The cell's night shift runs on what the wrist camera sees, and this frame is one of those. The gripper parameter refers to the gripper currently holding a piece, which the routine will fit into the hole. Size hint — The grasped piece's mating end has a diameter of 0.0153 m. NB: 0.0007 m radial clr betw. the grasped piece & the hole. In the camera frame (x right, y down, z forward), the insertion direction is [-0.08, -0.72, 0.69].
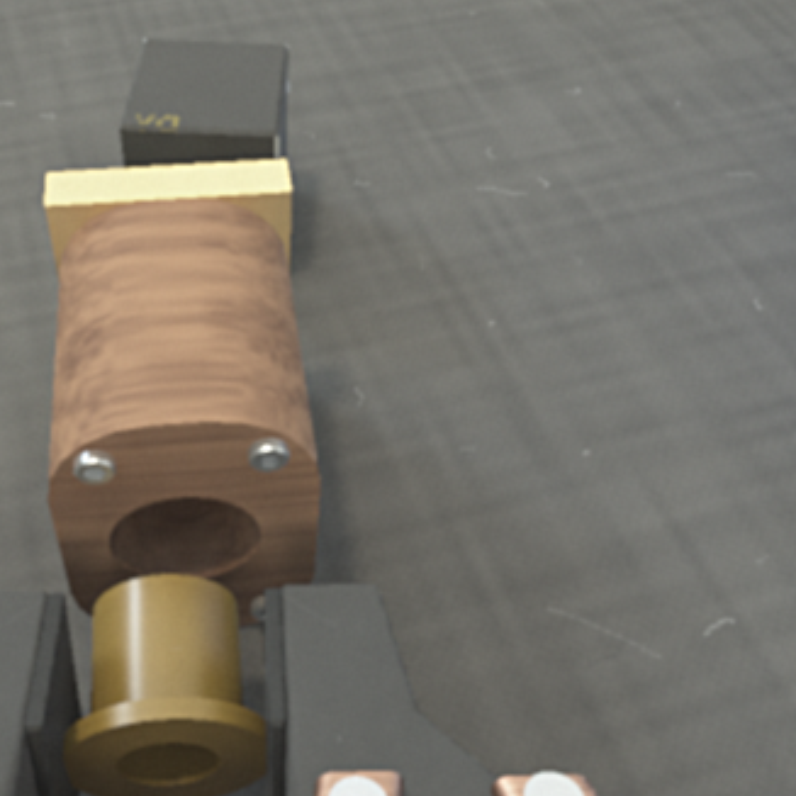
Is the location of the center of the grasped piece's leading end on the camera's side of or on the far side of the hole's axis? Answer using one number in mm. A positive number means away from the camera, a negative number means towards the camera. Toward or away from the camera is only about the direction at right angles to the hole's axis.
2.4
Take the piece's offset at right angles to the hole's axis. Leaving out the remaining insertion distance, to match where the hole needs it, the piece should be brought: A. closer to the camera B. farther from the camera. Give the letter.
A
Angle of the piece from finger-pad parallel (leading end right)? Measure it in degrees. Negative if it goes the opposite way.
-3
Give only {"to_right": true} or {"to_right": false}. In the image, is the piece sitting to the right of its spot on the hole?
{"to_right": false}
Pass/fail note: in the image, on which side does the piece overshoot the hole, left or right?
Left
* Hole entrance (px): (185, 540)
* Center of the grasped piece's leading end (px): (165, 612)
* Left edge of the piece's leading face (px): (93, 615)
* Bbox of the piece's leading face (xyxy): [93, 574, 236, 646]
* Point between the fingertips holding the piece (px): (170, 668)
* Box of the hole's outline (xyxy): [108, 496, 260, 579]
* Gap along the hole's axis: 7.2 mm
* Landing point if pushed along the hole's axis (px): (164, 553)
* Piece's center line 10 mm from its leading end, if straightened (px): (168, 702)
